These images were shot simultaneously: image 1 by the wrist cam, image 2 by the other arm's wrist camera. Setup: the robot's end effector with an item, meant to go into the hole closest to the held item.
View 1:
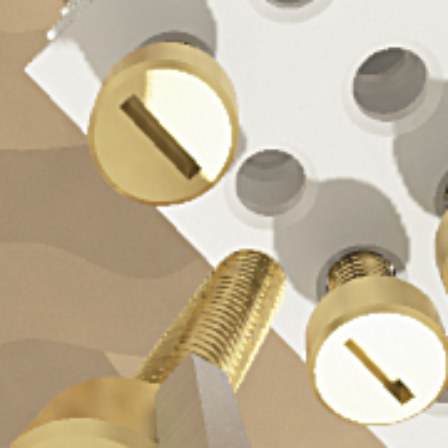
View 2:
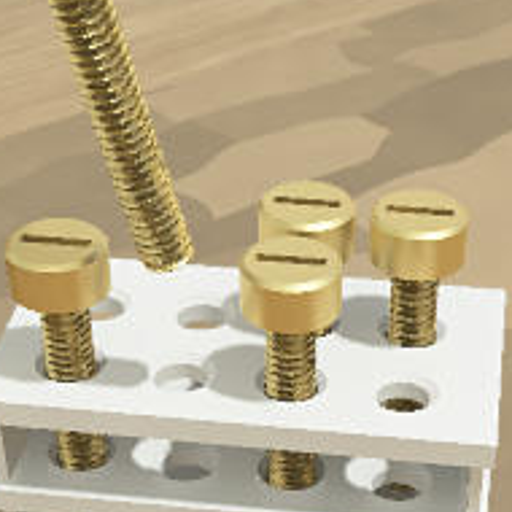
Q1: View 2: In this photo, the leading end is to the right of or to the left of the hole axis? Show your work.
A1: Leading end at (168, 258), hole at (180, 371)
Gap along the axis ≈ 33.1 mm
Pushed straight in, it lands at (177, 384)
Its miss has a component of 3.9 px to the left
Scale that way ≈ 4.31 px/mm
Offset = 3.9 / 4.31 = 0.9 mm
Answer: Left

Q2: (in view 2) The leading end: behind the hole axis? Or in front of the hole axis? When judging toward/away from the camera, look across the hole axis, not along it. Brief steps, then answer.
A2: View 2: leading end at (168, 258), hole at (180, 371)
View 1: leading end at (250, 283), hole at (270, 186)
Let g be the gap along the axis, d the offset away from view 2's camera, and s the offset to the right in view 2
s ≈ -0.9 mm
In view 2 it looks 24.3 mm out along the axis: 0.82 g + 0.57 d = 24.3
In view 1 it looks 14.6 mm out along the axis: 0.34 g - 0.72 d + 0.6 s = 14.6
Solving: g = 33.3 mm, d = -5.3 mm
Answer: In front
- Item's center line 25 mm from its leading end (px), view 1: (215, 337)
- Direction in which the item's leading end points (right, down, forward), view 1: [0.35, -0.38, 0.86]
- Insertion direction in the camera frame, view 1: [0.15, -0.50, 0.85]
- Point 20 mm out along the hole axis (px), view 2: (175, 298)
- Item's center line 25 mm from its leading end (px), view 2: (133, 155)
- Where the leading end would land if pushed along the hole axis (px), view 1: (248, 206)
